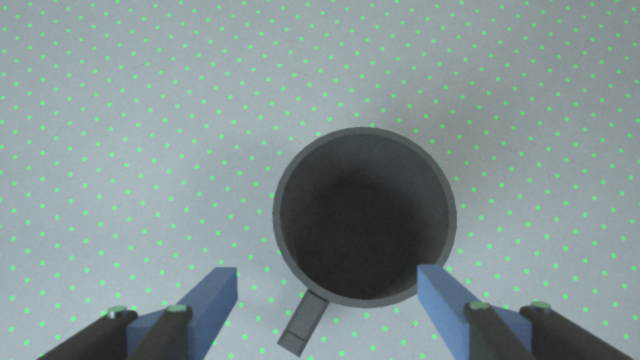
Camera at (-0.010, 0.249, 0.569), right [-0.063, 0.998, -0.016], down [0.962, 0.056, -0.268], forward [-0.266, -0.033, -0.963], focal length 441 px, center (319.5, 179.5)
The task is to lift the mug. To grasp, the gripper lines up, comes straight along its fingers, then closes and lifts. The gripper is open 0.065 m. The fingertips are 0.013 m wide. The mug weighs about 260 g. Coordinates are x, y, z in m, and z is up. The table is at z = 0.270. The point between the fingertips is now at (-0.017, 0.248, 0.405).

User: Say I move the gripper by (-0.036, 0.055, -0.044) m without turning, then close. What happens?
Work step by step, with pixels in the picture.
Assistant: Open fingertips: (378, 217) and (516, 215)
Their height above the table: 0.091 m
Way in: clear.
The fingers overlap it by 0.014 m from their tips.
Width at the pads: 0.004 m
Once gripped, the pads press on it head-on.
Weight: about 260 g
Center of mass: (351, 241)
The pads can hold that.
Answer: It's held firmly, and lifts cleanly.

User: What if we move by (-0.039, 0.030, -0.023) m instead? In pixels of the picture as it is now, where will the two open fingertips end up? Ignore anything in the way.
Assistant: (325, 198) and (476, 196)

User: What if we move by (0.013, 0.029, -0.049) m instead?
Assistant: (318, 322) and (460, 320)

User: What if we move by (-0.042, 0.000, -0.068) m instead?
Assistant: (271, 209) and (392, 207)

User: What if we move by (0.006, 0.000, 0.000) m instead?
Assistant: (235, 301) and (417, 299)

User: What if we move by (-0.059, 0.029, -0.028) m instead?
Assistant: (326, 158) and (468, 156)

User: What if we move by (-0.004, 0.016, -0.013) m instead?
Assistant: (286, 277) and (452, 275)

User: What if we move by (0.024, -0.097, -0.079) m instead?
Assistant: (79, 325) and (202, 324)
